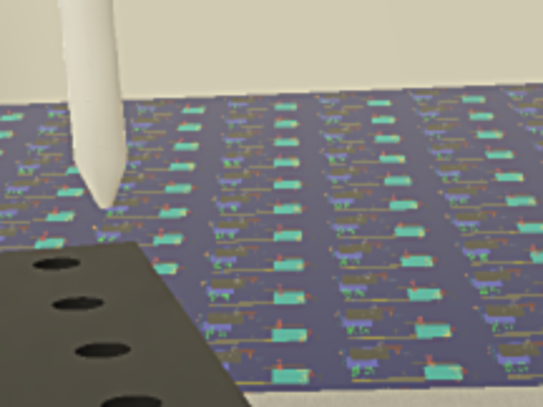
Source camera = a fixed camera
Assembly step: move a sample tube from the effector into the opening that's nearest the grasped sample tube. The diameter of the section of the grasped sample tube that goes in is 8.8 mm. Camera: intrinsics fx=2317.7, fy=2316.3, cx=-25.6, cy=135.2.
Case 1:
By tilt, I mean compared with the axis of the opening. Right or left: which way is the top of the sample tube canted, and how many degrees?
Left, 2 degrees
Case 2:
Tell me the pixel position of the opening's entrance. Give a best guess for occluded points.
[102, 350]
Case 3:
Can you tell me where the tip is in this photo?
[105, 206]
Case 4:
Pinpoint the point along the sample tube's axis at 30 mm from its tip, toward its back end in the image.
[88, 31]
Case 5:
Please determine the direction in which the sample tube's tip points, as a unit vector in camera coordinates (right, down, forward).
[0.10, 0.97, 0.21]
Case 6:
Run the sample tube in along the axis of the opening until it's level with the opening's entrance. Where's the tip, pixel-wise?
[113, 347]
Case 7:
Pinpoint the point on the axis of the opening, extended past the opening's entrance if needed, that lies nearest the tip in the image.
[94, 208]
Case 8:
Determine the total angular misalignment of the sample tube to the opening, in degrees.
3 deg
